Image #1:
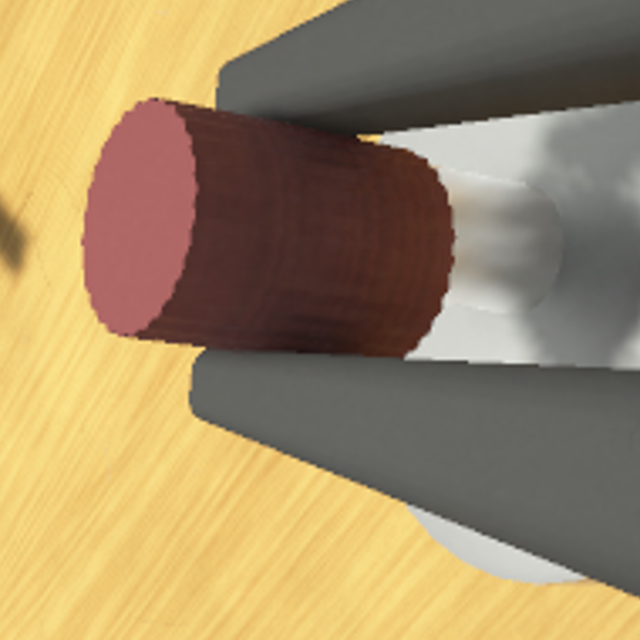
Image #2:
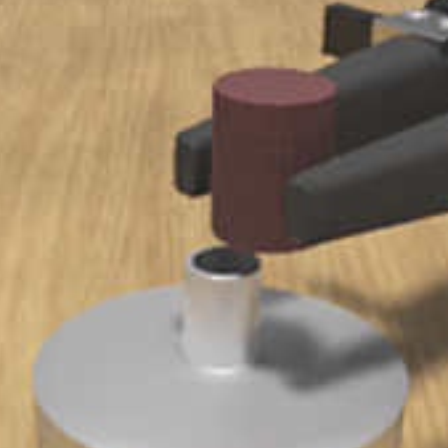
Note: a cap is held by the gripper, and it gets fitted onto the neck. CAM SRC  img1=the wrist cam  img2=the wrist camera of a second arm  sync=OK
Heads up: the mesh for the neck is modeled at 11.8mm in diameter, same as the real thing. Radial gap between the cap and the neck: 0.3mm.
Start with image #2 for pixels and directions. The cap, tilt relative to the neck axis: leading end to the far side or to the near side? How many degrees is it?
far side, 1°
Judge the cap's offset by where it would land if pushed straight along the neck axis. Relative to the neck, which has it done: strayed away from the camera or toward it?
away
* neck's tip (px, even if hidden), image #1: [386, 225]
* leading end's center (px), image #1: [385, 258]
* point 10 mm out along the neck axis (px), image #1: [292, 208]
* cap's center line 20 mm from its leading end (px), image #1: [173, 222]
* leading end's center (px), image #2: [269, 229]
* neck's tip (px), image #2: [223, 261]
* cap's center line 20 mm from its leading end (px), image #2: [273, 106]
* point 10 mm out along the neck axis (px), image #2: [225, 201]
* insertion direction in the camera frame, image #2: [-0.05, 0.80, 0.59]
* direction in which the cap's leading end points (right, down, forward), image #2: [-0.03, 0.80, 0.60]
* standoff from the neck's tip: 5 mm
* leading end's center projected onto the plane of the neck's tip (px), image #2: [268, 256]
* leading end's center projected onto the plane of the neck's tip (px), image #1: [429, 265]
